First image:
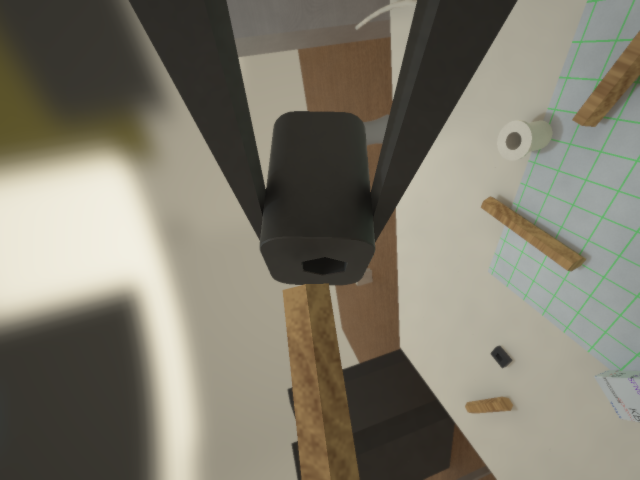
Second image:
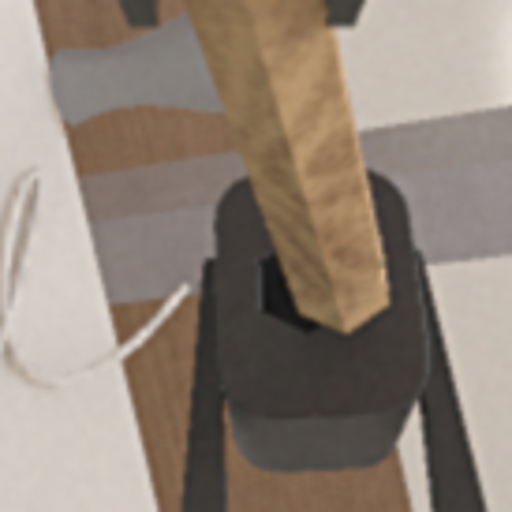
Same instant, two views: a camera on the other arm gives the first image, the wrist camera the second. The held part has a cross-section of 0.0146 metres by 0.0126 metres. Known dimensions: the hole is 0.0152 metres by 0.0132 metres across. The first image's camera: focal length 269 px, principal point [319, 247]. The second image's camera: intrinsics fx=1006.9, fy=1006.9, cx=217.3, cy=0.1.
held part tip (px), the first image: [306, 289]
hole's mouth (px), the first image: [324, 267]
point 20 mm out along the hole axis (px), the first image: [324, 335]
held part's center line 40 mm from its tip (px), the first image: [327, 455]
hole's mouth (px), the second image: [302, 283]
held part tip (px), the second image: [341, 284]
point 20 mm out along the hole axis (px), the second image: [305, 235]
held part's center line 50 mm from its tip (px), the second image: [285, 87]
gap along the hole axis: 7.9 mm
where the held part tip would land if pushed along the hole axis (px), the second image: [339, 301]
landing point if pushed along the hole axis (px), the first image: [306, 263]
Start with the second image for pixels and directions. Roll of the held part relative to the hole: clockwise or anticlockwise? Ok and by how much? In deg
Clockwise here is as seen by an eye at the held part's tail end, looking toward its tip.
clockwise, 0.1 degrees
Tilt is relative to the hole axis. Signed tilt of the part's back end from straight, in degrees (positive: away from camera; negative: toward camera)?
+4.6°
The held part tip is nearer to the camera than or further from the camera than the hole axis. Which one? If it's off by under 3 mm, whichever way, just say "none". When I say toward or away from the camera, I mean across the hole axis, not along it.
none
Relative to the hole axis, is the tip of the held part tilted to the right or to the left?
right
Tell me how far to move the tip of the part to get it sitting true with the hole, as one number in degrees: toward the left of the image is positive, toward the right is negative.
10.0°
